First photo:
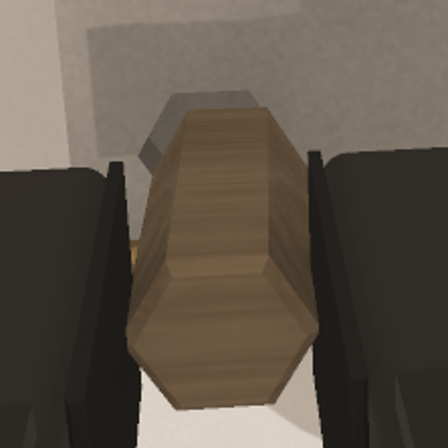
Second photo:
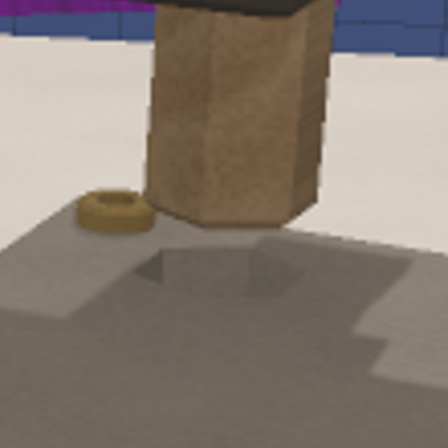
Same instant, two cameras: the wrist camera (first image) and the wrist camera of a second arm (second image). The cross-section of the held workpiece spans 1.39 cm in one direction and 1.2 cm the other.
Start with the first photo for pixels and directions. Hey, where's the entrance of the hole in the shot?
[213, 151]
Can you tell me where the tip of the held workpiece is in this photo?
[230, 166]
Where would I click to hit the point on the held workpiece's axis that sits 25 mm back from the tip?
[223, 304]
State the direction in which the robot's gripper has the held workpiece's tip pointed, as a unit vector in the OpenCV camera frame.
[-0.14, -0.35, 0.93]
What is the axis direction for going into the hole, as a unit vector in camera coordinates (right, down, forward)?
[-0.18, -0.35, 0.92]
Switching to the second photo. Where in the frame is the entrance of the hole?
[220, 271]
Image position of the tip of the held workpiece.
[229, 211]
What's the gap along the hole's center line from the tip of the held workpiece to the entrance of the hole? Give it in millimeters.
5.8 mm
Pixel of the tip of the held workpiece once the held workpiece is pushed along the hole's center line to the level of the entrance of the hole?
[224, 279]
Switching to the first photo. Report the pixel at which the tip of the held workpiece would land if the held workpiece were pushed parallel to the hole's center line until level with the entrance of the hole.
[229, 142]
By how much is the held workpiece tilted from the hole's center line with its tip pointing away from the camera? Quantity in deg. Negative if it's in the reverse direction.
0
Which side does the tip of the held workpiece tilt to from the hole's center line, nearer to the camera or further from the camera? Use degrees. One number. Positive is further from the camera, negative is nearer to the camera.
0
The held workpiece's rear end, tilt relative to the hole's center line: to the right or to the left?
Left
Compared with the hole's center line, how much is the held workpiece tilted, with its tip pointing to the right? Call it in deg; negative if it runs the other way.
2
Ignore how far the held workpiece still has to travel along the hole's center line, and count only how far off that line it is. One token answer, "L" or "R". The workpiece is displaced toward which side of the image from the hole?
R
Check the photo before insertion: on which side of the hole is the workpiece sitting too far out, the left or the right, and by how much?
The right, 1.6 mm
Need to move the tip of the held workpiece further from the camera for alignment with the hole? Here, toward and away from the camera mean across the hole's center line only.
Yes
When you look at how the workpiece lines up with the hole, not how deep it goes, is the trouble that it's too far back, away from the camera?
No
